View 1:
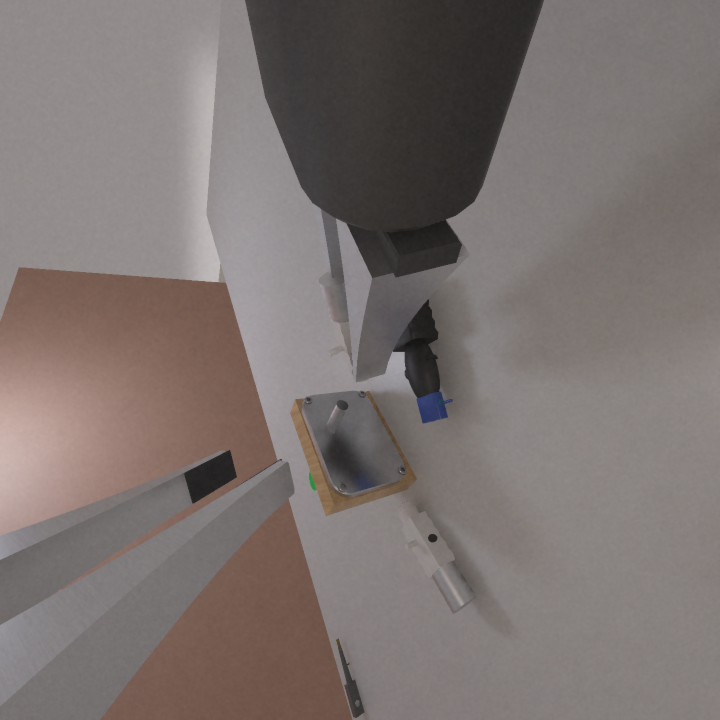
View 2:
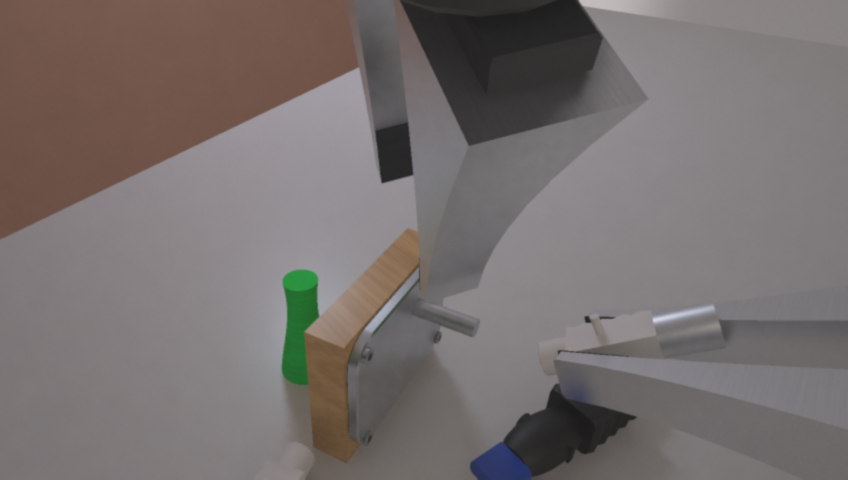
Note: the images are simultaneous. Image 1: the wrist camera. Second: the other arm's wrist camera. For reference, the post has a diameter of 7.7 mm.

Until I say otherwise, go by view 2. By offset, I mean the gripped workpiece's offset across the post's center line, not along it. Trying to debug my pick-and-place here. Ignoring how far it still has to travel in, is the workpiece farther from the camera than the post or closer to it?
Farther
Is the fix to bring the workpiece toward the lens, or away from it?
Toward the lens, 2 mm.
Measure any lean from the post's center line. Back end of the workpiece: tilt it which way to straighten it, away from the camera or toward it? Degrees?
Away from the camera, 11°
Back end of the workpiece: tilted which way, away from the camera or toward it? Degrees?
Toward the camera, 11°
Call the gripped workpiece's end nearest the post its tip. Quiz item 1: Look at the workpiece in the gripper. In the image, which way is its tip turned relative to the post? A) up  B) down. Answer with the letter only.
B
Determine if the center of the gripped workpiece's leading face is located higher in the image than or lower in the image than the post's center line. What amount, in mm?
2 mm lower
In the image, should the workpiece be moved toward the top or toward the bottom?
Top
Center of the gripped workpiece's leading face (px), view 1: (362, 374)
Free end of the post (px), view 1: (342, 405)
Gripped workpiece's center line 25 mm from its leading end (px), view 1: (353, 339)
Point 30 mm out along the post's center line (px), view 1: (359, 371)
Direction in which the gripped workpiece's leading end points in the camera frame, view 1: [0.20, 0.74, 0.64]
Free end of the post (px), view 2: (476, 328)
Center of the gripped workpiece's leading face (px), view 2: (543, 359)
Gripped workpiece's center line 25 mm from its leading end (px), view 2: (611, 345)
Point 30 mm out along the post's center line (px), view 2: (551, 355)
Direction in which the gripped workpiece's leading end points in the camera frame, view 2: [-0.89, 0.27, 0.37]
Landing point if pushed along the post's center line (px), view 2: (475, 333)
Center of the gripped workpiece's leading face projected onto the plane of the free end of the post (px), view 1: (346, 404)
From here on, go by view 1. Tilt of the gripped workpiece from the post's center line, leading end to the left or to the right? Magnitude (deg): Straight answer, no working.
30 deg right
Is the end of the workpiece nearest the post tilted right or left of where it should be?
right
